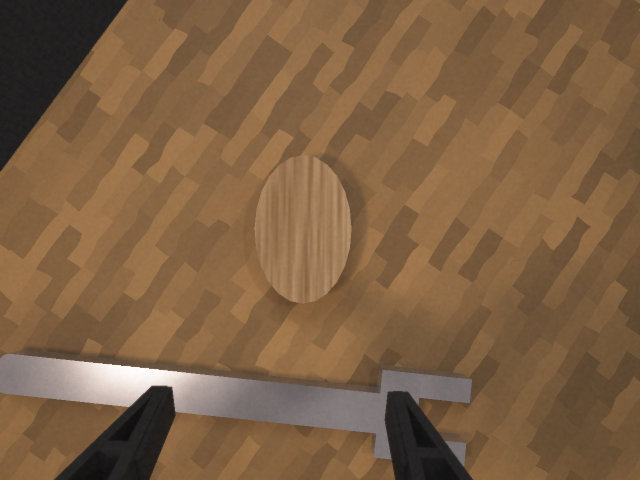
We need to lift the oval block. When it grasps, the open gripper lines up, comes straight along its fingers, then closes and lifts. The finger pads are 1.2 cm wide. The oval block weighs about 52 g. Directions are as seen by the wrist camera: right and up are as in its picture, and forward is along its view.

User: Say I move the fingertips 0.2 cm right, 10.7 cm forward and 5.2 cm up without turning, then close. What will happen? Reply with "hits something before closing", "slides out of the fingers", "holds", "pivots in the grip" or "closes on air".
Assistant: closes on air

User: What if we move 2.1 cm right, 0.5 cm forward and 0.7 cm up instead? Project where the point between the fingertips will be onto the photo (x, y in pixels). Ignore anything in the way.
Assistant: [344, 377]

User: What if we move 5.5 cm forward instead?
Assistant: [291, 357]
